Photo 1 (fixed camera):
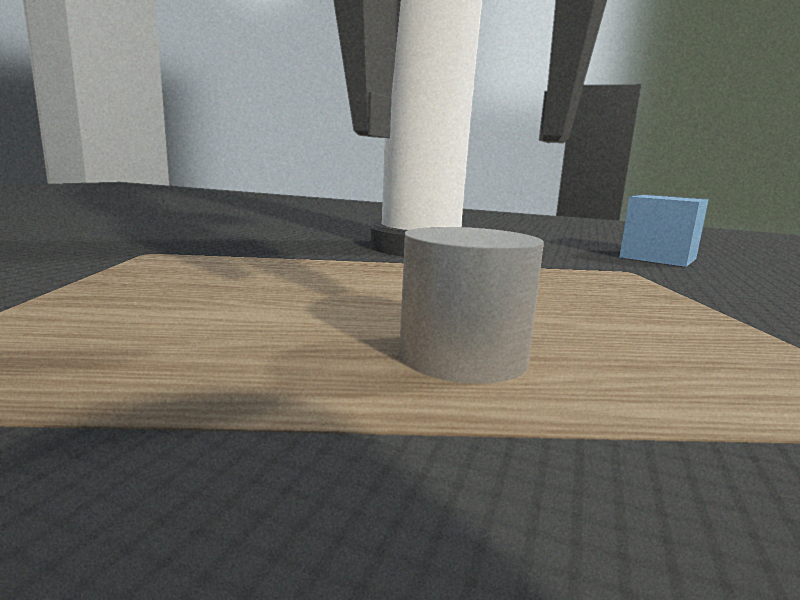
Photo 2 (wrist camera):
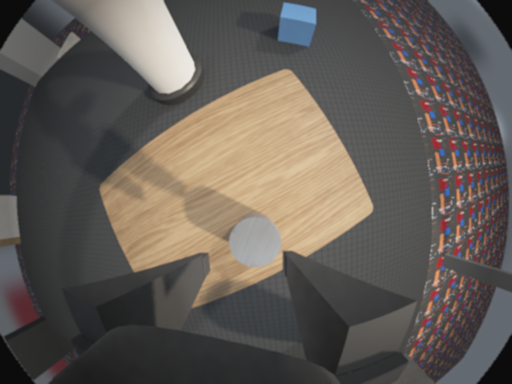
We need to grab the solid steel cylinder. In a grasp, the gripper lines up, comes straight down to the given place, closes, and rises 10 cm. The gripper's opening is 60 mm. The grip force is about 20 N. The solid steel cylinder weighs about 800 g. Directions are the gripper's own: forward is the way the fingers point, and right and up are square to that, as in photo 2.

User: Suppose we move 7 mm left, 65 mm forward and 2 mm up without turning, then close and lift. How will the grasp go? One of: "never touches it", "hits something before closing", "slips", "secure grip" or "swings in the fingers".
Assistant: hits something before closing

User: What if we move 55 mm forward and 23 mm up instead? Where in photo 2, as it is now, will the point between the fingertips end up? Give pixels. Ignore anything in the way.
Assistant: (248, 224)

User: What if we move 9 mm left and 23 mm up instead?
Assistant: (233, 234)

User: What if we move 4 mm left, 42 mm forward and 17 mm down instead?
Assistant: (245, 262)

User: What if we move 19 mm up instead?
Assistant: (244, 239)

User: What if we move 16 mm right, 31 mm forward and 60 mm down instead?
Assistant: (265, 301)

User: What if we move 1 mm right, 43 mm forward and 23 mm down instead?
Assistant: (250, 267)

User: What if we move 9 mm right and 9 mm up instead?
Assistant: (256, 250)

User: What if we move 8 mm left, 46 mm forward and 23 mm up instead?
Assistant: (239, 225)
